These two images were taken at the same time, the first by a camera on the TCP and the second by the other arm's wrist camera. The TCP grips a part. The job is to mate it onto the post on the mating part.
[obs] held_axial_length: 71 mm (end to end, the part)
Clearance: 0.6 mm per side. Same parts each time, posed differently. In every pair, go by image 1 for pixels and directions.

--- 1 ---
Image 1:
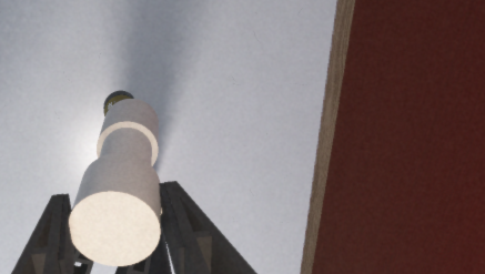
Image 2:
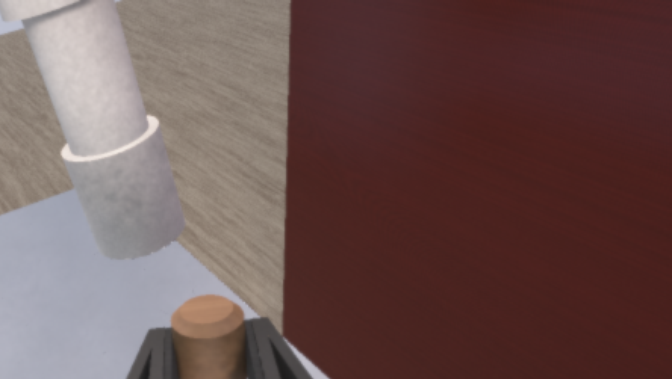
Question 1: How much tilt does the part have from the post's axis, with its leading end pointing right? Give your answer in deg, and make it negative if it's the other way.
9
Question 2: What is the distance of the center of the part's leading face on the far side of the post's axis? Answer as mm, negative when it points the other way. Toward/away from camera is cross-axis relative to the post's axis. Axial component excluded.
-33
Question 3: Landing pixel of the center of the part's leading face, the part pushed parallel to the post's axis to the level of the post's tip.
(130, 122)

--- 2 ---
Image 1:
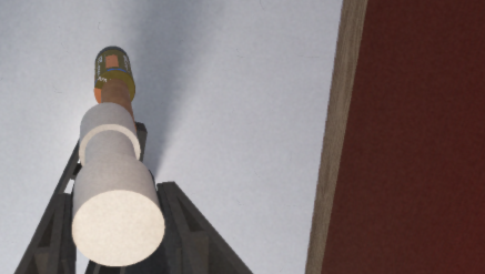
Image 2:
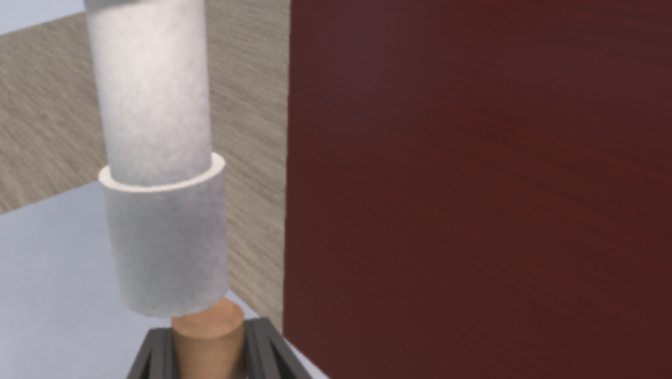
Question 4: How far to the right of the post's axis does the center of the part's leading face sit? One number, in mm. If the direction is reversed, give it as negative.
-5
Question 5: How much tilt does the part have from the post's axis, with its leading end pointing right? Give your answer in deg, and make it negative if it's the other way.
-2
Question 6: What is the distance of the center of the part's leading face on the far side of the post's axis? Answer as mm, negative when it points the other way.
-4
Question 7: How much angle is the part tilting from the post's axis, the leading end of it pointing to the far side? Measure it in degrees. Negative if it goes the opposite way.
0
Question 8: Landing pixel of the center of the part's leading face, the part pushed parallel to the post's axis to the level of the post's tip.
(106, 125)

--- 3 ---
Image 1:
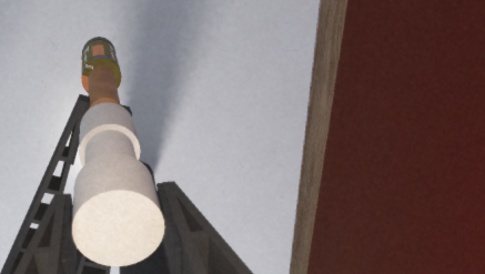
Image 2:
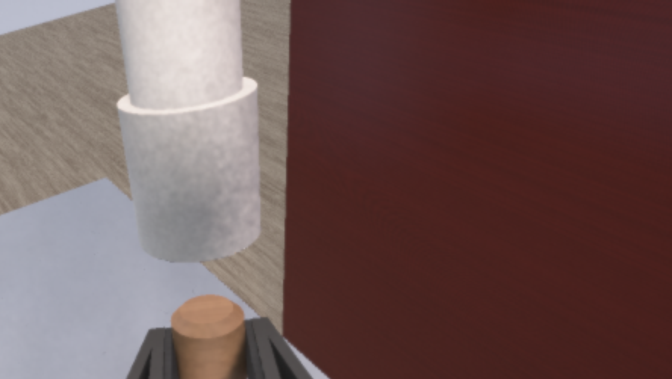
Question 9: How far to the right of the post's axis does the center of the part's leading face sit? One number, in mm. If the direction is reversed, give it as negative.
0
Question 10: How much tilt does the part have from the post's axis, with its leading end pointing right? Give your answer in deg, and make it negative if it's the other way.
0
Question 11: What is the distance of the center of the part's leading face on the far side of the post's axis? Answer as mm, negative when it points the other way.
0
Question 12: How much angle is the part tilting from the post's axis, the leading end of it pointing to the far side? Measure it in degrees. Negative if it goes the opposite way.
0
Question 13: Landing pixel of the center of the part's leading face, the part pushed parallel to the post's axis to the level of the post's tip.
(105, 115)
